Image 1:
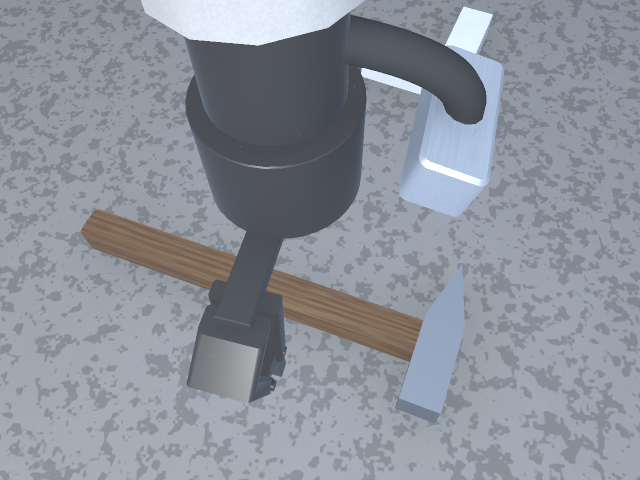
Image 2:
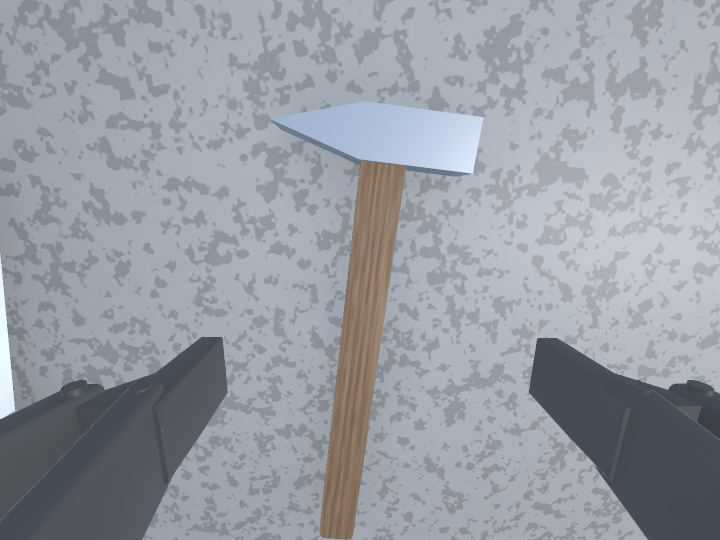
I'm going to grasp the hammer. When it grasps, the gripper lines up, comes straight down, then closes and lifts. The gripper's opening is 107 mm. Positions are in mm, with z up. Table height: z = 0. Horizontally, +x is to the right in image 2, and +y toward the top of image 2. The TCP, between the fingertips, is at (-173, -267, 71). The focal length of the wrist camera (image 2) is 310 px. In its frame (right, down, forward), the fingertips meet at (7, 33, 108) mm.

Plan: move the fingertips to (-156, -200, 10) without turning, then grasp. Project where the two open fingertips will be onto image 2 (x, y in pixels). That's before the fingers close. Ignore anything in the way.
(297, 174) and (515, 177)

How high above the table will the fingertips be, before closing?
10 mm

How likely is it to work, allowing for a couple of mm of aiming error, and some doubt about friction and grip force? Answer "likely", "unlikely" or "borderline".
likely
